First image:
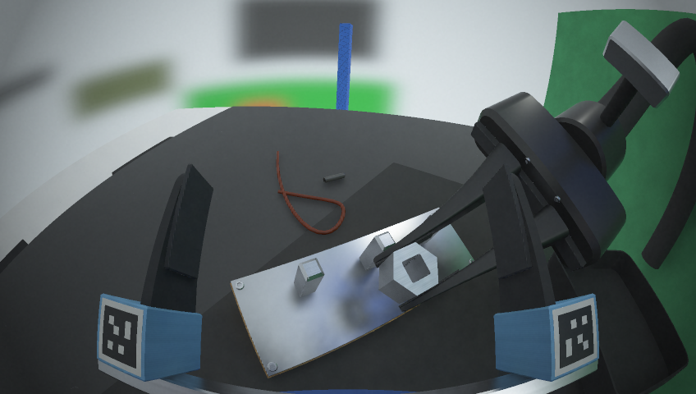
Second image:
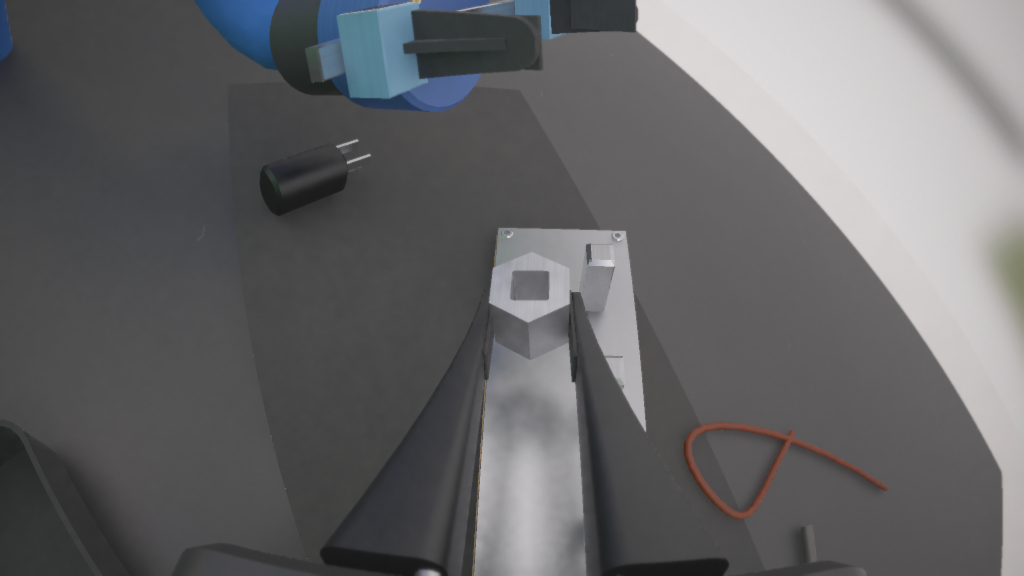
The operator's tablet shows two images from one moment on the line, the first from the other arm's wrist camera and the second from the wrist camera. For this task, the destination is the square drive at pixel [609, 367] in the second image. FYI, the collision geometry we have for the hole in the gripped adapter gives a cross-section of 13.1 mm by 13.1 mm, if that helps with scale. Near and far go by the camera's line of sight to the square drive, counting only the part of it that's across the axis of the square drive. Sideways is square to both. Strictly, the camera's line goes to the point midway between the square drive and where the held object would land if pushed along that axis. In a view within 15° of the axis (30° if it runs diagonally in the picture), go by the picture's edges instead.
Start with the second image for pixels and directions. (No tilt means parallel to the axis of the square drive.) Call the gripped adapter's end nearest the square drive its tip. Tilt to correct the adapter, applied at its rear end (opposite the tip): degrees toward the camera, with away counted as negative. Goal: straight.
3°

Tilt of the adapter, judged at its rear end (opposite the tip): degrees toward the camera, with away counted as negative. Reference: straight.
-3°

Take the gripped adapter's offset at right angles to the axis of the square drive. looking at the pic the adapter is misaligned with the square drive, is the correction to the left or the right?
to the right

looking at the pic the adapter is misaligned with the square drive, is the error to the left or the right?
to the left

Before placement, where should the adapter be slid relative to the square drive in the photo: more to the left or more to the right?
It should be slid more to the right.

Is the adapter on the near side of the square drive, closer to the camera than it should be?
No

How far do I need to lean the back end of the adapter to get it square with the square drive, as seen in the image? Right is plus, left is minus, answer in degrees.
3°
